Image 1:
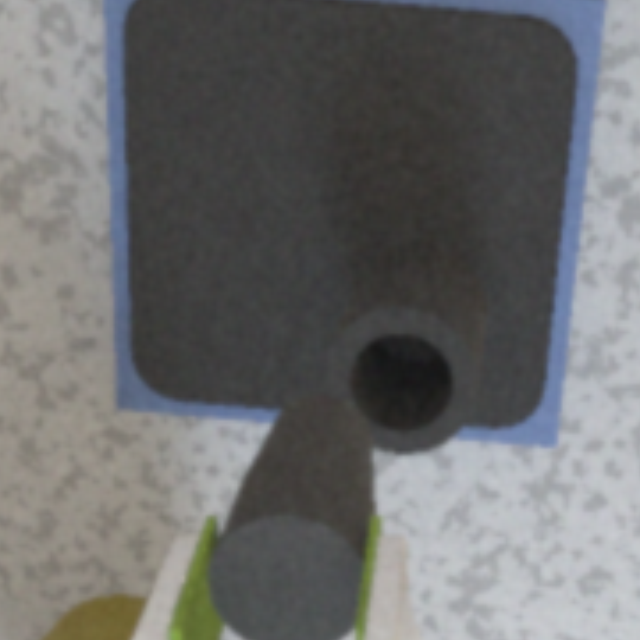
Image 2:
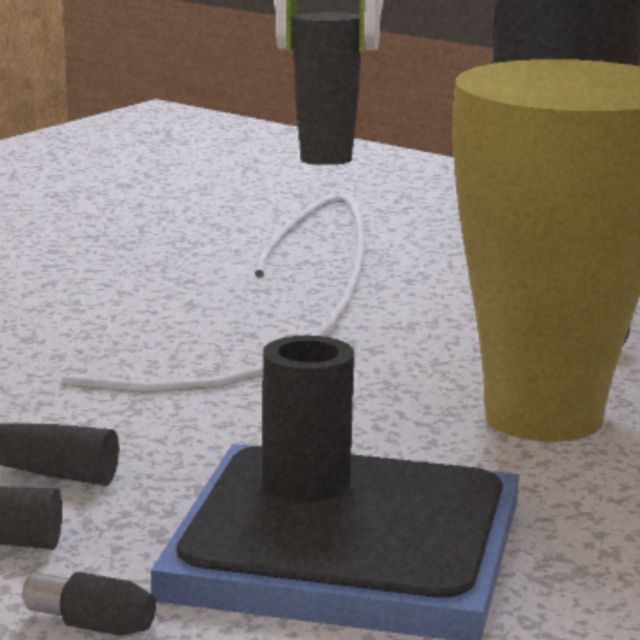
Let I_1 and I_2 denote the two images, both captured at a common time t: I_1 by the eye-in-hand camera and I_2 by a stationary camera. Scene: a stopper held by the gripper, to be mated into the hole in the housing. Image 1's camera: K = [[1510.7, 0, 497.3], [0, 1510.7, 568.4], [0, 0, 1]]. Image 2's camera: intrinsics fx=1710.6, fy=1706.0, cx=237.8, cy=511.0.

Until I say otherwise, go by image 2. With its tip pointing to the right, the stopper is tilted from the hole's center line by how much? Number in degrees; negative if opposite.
1
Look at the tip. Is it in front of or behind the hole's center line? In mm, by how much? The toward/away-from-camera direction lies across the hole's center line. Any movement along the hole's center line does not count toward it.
15 mm in front
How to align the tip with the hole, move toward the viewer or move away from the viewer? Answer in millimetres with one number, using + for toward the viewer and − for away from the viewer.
-15
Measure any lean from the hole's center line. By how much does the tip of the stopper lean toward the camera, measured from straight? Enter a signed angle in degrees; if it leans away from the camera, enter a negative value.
4°
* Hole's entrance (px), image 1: (401, 383)
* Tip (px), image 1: (321, 441)
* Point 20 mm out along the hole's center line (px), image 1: (392, 424)
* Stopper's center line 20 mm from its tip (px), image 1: (306, 511)
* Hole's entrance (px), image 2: (308, 351)
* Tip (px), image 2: (326, 160)
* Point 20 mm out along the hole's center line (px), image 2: (309, 287)
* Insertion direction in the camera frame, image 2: [0.00, 0.89, 0.45]
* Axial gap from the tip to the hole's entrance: 62 mm
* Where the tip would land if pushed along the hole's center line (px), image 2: (321, 369)
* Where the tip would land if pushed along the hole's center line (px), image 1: (367, 306)
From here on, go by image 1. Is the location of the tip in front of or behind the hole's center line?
In front
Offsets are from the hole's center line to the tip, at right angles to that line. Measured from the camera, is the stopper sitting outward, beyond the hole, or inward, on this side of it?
Inward
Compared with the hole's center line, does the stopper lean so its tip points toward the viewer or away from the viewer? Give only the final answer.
Toward
